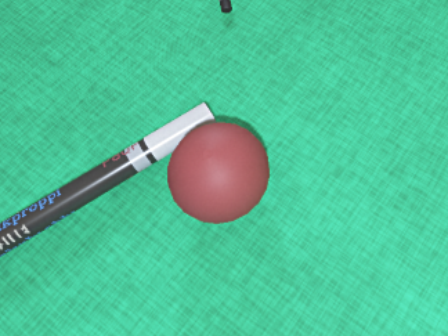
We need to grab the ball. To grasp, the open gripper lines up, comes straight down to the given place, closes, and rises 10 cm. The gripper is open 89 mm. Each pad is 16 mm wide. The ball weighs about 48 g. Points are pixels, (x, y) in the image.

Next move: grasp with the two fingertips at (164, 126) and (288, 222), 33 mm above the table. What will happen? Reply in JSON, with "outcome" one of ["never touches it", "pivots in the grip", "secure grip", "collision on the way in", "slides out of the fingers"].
{"outcome": "secure grip"}
